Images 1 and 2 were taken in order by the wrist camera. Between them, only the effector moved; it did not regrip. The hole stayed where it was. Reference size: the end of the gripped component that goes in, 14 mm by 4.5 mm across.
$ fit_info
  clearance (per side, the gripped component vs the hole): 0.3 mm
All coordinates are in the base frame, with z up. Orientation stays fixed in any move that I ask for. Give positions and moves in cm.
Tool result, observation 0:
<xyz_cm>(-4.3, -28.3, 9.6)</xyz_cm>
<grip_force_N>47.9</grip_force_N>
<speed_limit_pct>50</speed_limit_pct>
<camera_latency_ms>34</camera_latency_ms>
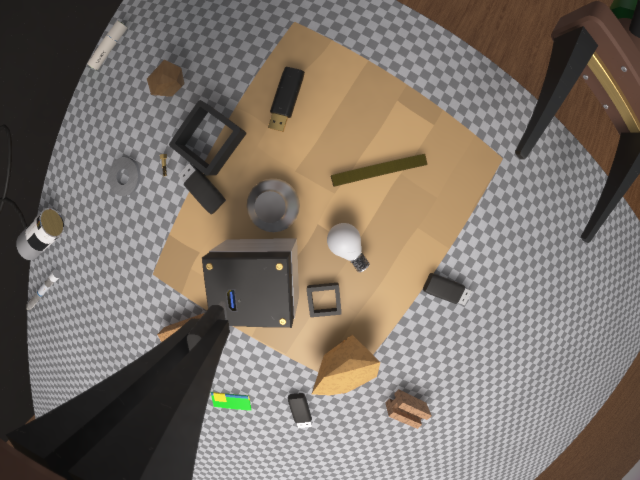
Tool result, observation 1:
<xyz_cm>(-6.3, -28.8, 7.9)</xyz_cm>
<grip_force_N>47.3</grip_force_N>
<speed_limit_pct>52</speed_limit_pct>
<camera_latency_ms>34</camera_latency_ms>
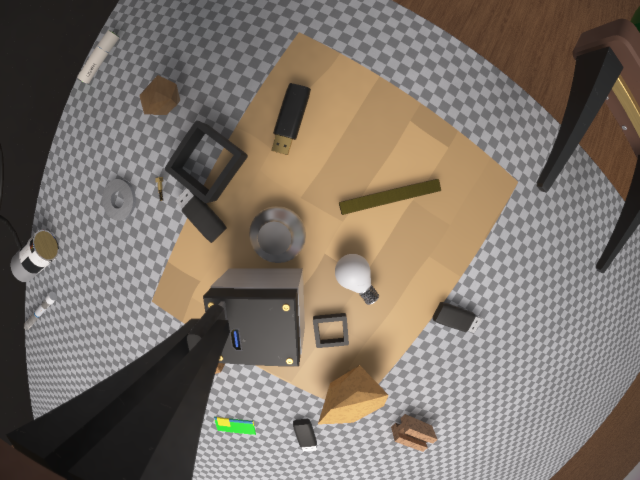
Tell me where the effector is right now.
(-6.3, -28.8, 7.9)
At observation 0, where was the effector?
(-4.3, -28.3, 9.6)
